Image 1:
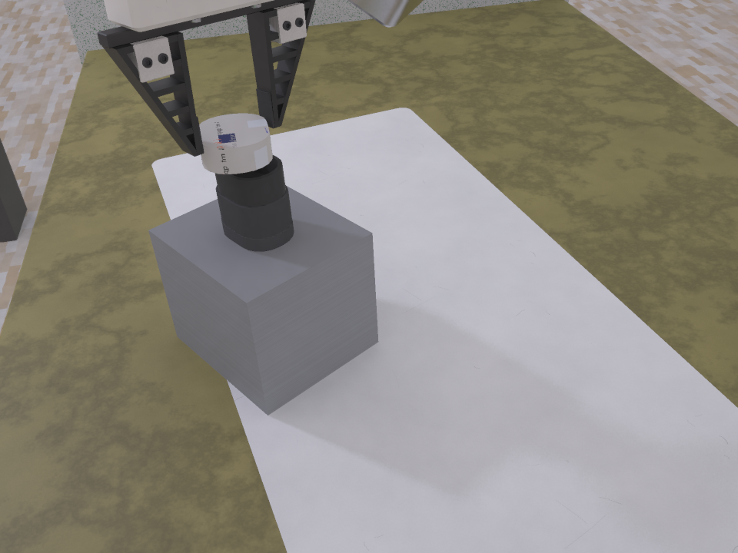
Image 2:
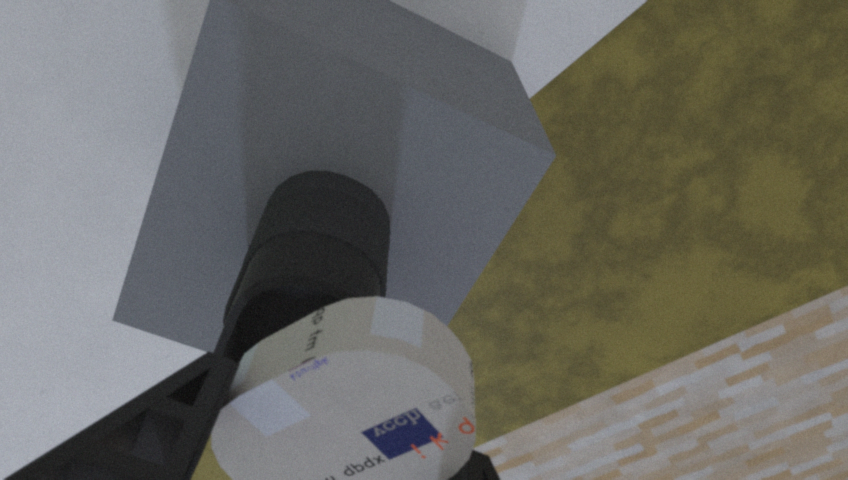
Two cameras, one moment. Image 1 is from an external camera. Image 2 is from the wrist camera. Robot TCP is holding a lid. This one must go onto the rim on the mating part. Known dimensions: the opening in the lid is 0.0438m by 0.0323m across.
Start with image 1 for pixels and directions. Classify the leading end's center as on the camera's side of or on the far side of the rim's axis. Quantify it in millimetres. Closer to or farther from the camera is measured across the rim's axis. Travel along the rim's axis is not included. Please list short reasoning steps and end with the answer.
Image 1: leading end at x=236, y=155, rim at x=247, y=162
Image 2: leading end at x=352, y=385, rim at x=292, y=356
Let g be the gap along the axis, d the offset away from image 1's camera, and s the offset to the right in image 1
s ≈ -4.9 mm
In image 1 it looks 4.7 mm out along the axis: 0.89 g + 0.46 d = 4.7
In image 2 it looks 12.7 mm across the axis (right is positive): -0.66 d - 0.76 s = 12.7
Solving: g = 12.3 mm, d = -13.6 mm
Final answer: Camera's side, 13.6 mm
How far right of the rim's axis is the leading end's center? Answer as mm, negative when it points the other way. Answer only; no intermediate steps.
-4.9
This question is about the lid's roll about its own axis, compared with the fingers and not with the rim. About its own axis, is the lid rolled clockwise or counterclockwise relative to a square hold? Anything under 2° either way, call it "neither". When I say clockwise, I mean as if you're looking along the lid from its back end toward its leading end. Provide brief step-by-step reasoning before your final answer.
Across its leading end, its midline runs from x=202, y=159 to x=271, y=150
Square in the fingers, that would run from x=207, y=165 to x=264, y=144
So it's rolled about 30° clockwise
Final answer: Clockwise
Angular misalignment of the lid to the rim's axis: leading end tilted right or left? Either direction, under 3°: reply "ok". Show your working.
Leading end at x=236, y=155
10 mm back along its center line: x=234, y=137
If it were straight, that would be at x=233, y=138
The difference has a component of 0.4 px right
At about 1.92 px/mm, that's 0.4 / 1.92 = 0.2 mm
Its back end leans asin(0.2 / 10) = 1° that way, so its leading end points left
Final answer: ok
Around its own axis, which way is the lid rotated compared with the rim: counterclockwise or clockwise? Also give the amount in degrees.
Clockwise, 30°
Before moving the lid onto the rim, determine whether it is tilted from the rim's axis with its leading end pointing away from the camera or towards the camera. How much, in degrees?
Towards, 4°
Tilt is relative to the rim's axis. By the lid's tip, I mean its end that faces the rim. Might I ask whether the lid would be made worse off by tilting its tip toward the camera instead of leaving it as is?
Yes
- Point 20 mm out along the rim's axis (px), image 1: x=241, y=129
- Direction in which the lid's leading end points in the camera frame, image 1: [0.04, 0.84, 0.55]
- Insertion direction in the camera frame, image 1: [0.05, 0.80, 0.60]
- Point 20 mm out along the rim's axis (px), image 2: x=275, y=427
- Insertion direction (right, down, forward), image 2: [-0.02, -0.52, 0.86]
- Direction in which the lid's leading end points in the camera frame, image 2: [0.05, -0.53, 0.84]
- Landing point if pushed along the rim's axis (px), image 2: x=357, y=343
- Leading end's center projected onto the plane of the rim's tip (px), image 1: x=240, y=175
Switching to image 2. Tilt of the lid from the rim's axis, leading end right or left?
Right
